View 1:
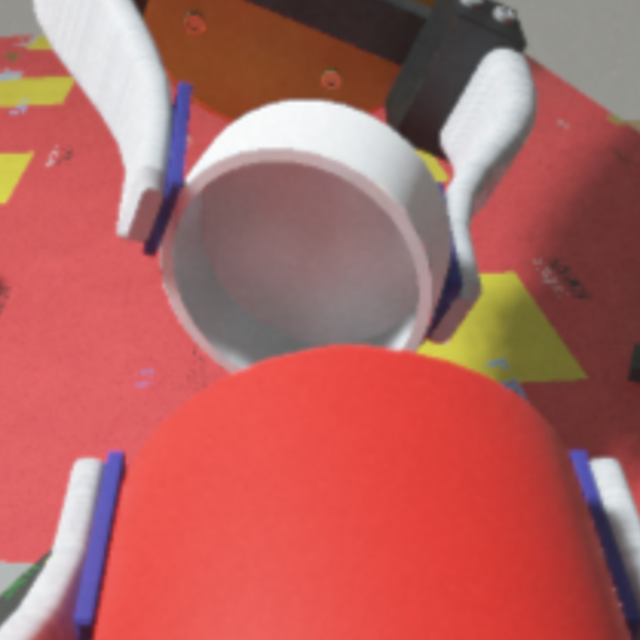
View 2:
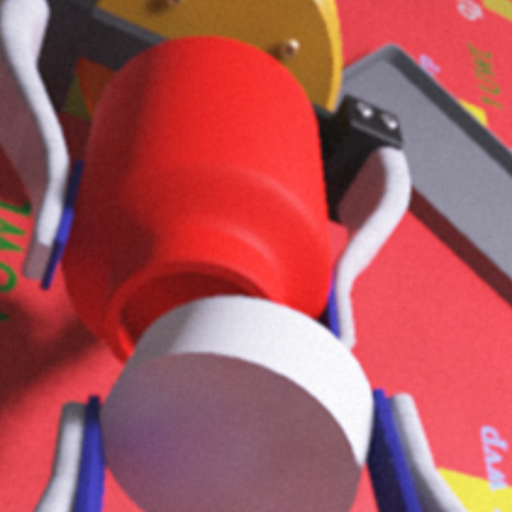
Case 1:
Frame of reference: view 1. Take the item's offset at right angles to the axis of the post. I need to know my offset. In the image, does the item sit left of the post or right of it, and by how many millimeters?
Left of it, 6 mm

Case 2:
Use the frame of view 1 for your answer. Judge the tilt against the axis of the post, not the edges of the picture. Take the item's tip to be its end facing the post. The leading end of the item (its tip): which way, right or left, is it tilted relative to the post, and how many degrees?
Left, 16°

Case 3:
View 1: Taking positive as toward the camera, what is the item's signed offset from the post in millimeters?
+11 mm

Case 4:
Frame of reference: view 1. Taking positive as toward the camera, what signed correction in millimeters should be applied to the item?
-11 mm
